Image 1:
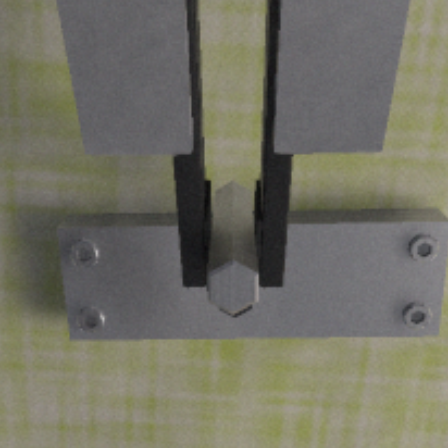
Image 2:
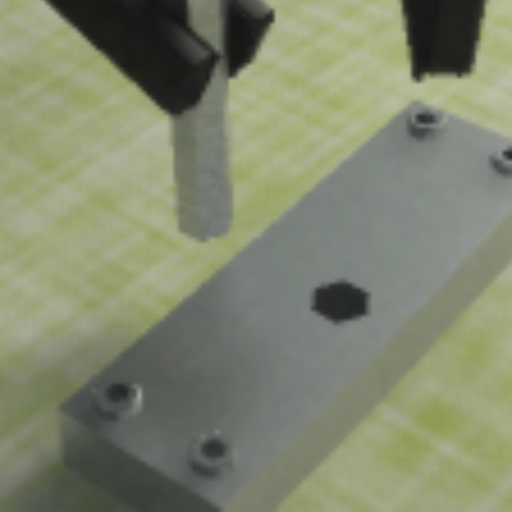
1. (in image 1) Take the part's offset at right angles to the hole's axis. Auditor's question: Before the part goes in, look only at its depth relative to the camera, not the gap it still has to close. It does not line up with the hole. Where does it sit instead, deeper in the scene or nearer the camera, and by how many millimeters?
Nearer the camera, 22.9 mm
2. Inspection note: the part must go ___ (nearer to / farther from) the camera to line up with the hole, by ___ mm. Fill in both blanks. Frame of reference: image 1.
Farther from, 22.9 mm
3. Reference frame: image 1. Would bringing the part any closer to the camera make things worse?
Yes
